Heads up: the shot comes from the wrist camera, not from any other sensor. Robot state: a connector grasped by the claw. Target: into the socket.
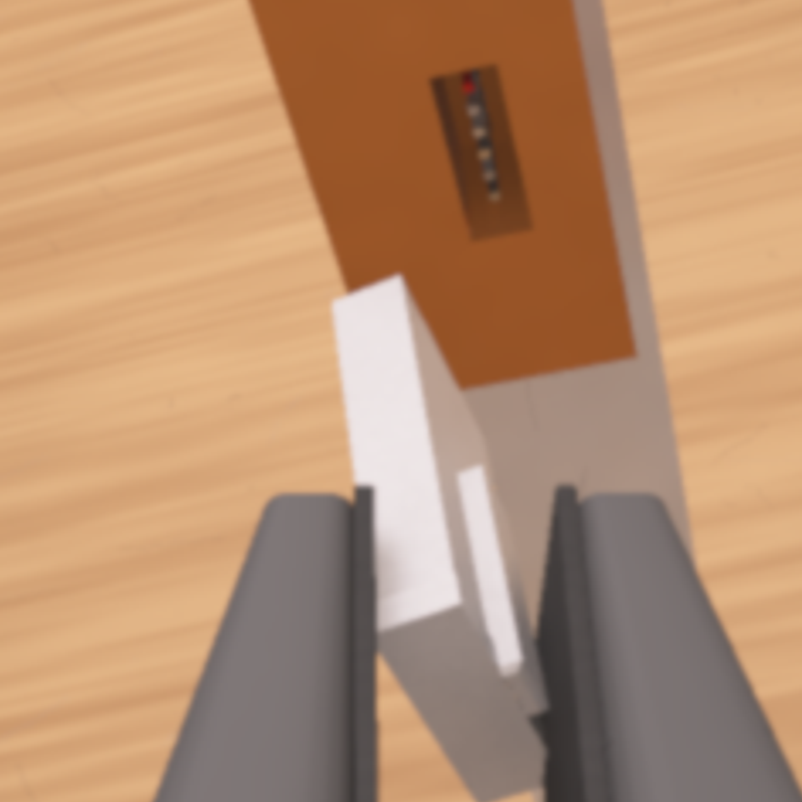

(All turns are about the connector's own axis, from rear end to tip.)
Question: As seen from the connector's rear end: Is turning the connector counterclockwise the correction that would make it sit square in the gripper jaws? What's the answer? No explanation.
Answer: No

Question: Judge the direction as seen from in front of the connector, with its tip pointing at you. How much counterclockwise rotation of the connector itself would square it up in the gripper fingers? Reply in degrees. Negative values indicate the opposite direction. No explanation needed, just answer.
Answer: +23

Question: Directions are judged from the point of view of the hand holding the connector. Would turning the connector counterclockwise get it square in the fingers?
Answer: No

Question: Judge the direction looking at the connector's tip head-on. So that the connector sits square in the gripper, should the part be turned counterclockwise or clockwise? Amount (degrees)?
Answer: 23 degrees counterclockwise
